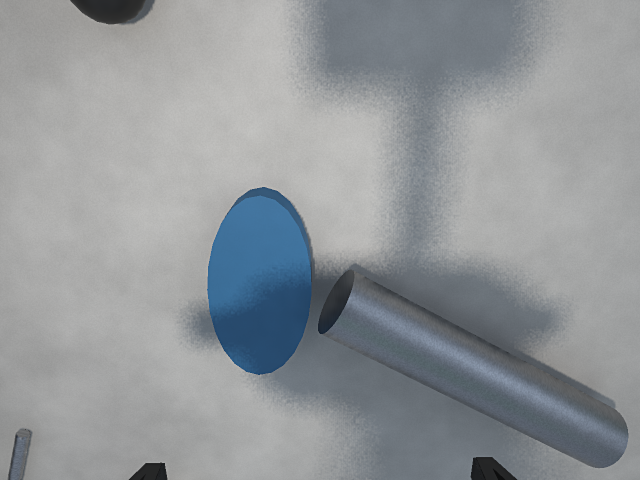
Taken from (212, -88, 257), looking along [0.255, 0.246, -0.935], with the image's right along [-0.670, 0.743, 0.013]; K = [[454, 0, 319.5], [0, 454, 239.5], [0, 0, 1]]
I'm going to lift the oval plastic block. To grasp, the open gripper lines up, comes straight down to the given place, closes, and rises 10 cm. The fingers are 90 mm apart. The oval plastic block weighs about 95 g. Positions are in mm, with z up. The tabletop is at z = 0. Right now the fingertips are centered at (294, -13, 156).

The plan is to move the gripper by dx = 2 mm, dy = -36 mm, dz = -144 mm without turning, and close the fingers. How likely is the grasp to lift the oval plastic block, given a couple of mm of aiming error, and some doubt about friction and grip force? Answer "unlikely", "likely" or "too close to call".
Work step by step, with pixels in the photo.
Open fingertips: (188, 234) and (345, 232)
Their height above the table: 12 mm
Way in: clear.
The fingers overlap it by 7 mm from their tips.
Width at the pads: 50 mm
Once gripped, the pads press on it about 15° from head-on.
Weight: about 95 g
Center of mass: (261, 284), 34 mm horizontally from the middle of where it's gripped
The pads can hold that.
Answer: likely

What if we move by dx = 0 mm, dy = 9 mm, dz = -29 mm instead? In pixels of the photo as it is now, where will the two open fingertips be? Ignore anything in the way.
(211, 417) and (461, 413)

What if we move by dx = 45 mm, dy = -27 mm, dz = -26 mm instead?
(53, 443) and (304, 439)
